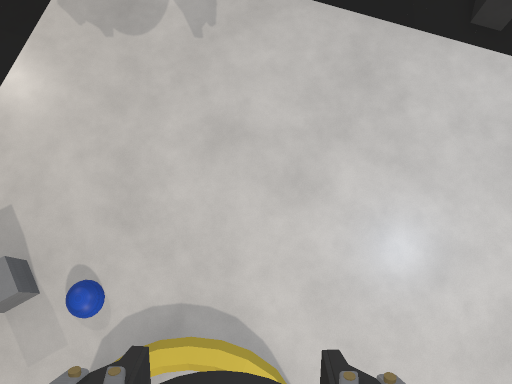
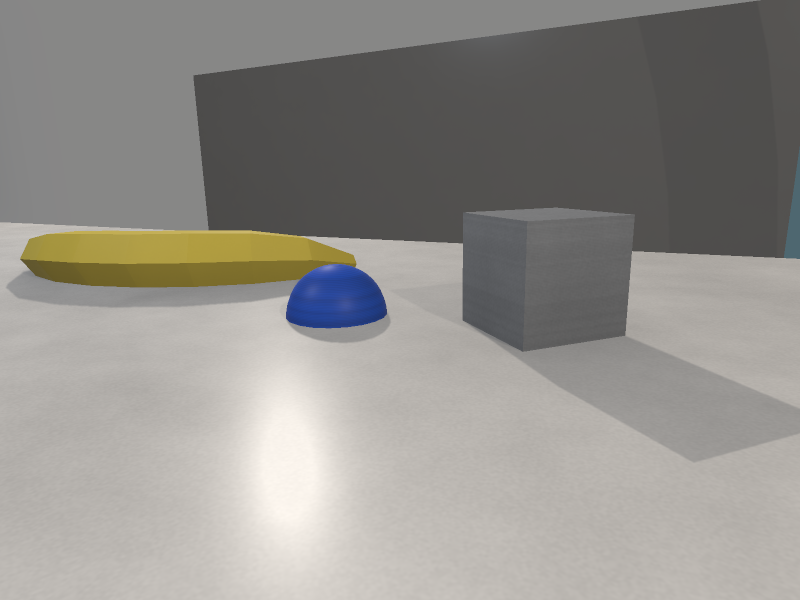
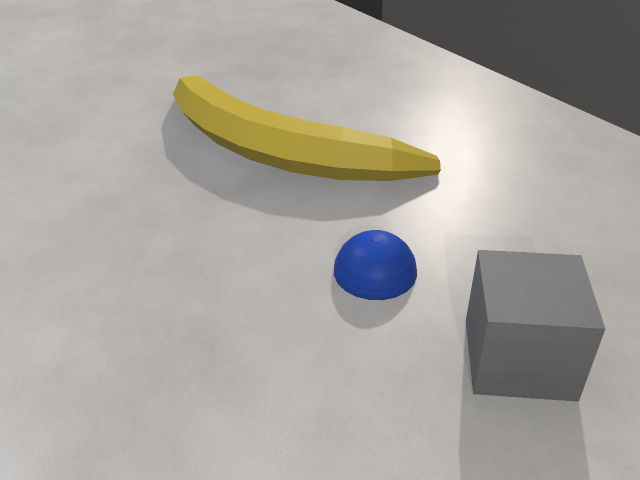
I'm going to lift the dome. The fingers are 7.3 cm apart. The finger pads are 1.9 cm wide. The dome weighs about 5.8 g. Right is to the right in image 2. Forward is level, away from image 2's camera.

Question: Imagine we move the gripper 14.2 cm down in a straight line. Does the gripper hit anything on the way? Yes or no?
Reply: No
